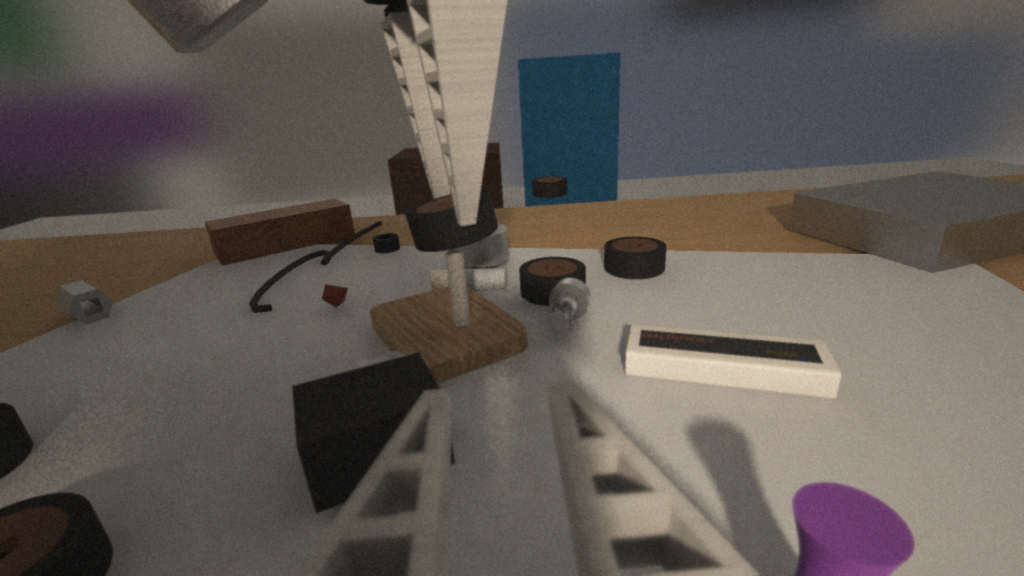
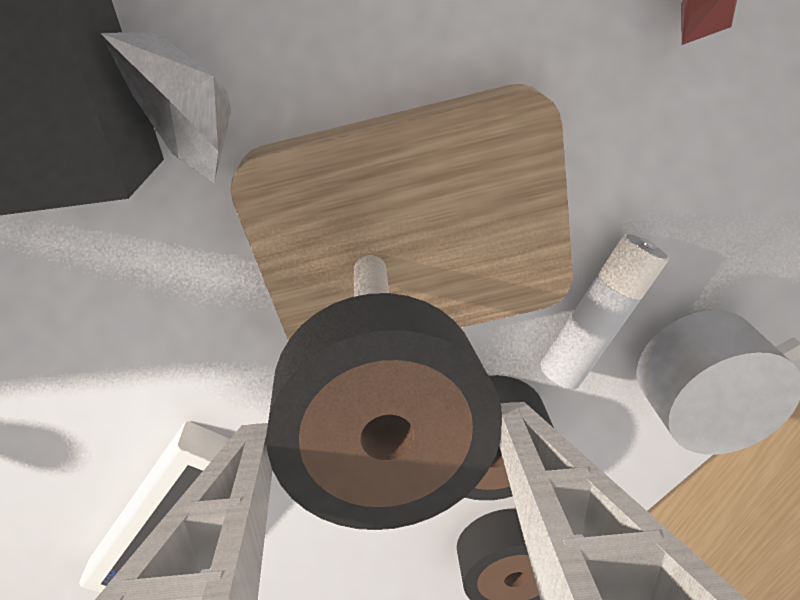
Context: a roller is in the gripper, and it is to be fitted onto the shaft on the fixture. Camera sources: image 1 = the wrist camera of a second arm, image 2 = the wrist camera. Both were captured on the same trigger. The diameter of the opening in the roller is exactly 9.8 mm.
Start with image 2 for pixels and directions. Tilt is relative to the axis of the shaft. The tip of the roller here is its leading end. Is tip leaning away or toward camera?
away
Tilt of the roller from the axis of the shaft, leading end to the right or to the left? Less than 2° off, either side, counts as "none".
left
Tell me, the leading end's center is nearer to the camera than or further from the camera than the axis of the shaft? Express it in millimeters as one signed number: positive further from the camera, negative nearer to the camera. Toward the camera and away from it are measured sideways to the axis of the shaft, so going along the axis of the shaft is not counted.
2.4
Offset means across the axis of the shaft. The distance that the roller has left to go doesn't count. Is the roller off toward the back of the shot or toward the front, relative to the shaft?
Toward the back
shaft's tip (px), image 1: (453, 251)
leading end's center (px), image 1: (457, 236)
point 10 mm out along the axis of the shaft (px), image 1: (451, 232)
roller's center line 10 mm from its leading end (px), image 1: (451, 217)
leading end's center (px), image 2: (377, 386)
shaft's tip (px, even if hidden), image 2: (375, 356)
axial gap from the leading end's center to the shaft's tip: 7.1 mm
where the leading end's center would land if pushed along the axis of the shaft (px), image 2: (376, 365)
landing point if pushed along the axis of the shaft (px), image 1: (458, 250)
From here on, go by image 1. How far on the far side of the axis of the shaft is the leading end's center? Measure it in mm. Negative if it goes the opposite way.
0.6
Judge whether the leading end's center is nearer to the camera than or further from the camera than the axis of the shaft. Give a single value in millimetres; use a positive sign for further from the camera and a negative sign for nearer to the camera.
0.6
